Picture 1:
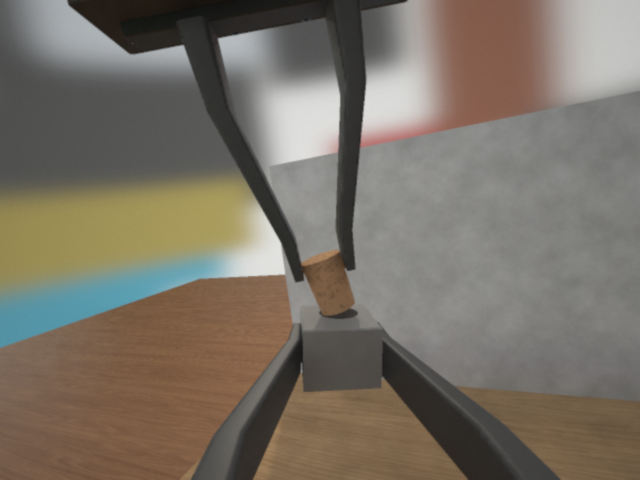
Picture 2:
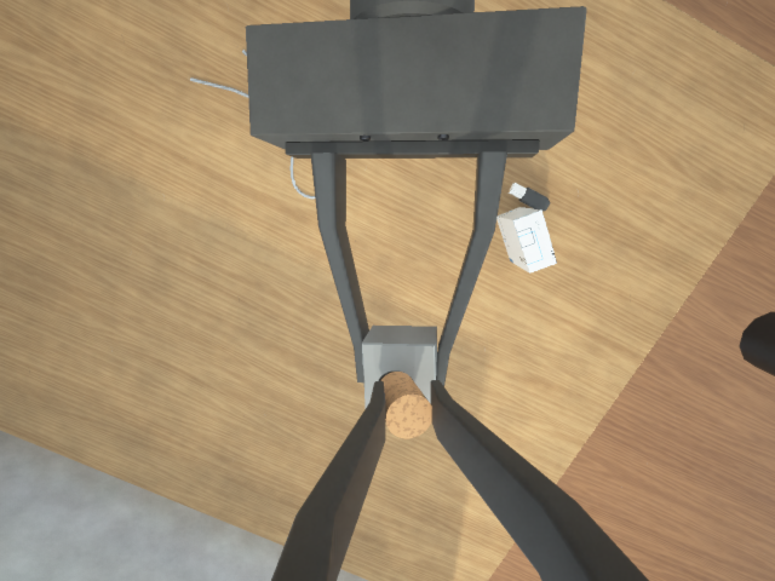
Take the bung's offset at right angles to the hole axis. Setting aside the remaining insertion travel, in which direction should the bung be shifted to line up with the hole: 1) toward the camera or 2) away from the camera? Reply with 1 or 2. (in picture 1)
2
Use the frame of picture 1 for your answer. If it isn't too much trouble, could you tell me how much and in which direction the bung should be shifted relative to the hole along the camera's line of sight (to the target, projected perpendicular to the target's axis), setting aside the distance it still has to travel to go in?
2 mm away from the camera
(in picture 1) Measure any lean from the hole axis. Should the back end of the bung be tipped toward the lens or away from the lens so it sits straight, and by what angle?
Away from the lens, 4.0°
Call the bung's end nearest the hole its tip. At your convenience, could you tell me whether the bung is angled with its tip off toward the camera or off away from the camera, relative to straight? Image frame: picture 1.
Away
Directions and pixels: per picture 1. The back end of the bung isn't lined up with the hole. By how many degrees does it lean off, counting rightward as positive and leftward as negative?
-19.9°
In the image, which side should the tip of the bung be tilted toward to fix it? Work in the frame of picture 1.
Left
